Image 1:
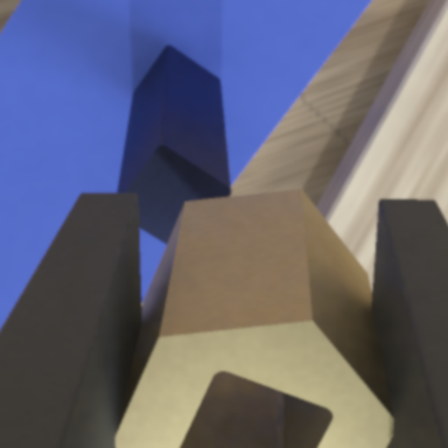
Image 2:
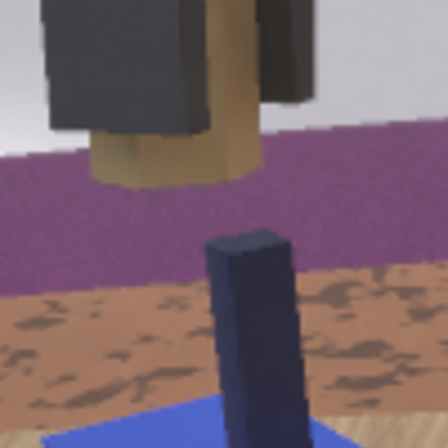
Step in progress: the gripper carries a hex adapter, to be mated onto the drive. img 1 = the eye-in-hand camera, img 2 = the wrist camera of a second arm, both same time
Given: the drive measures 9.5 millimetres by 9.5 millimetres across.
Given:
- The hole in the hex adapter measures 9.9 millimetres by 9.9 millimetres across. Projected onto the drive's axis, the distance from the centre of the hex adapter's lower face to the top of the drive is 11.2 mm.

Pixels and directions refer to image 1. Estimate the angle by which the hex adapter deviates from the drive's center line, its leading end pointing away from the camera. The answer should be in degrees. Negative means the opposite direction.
1.5

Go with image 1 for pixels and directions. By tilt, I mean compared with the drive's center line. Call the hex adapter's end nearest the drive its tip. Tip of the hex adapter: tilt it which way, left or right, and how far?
3.7° to the left

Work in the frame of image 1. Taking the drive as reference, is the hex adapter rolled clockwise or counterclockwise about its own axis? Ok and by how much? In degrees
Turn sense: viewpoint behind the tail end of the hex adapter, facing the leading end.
13.1° counterclockwise

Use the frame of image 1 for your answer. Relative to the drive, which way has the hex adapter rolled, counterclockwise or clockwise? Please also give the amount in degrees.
13.1° counterclockwise

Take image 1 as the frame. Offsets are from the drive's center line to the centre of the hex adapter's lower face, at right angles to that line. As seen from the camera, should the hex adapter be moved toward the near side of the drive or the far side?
near

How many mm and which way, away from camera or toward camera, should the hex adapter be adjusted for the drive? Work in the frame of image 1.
4.9 mm toward the camera.

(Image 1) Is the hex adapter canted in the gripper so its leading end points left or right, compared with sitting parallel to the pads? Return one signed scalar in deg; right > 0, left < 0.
0.0

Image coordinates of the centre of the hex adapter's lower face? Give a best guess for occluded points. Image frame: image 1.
[255, 284]

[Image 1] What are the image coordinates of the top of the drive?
[172, 200]

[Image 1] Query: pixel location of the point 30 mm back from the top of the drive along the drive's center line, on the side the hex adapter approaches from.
[168, 340]

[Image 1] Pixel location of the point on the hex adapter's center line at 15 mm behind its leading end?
[254, 358]

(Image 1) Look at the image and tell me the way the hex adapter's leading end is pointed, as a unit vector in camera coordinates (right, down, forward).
[-0.02, -0.42, 0.91]

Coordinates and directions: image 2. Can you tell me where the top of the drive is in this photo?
[247, 241]

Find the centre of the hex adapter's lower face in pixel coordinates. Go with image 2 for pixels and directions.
[176, 174]

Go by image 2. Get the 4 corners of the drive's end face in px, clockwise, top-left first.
[201, 241], [264, 228], [293, 240], [229, 254]

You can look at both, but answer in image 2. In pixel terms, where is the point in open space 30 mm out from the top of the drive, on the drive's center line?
[225, 22]

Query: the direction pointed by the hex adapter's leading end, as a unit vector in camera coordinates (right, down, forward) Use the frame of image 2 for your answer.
[0.00, 0.96, 0.29]

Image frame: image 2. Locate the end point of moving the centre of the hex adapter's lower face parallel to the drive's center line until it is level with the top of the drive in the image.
[186, 256]

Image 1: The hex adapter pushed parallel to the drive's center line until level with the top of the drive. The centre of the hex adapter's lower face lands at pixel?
[250, 238]
